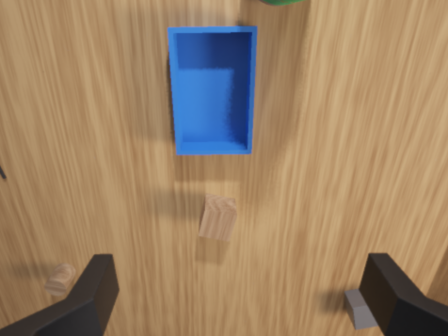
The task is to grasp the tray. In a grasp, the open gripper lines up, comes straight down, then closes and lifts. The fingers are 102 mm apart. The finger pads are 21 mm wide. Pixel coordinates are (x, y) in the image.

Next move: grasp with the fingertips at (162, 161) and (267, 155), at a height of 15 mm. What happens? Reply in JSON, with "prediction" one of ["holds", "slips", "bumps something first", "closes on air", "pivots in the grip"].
{"prediction": "slips"}
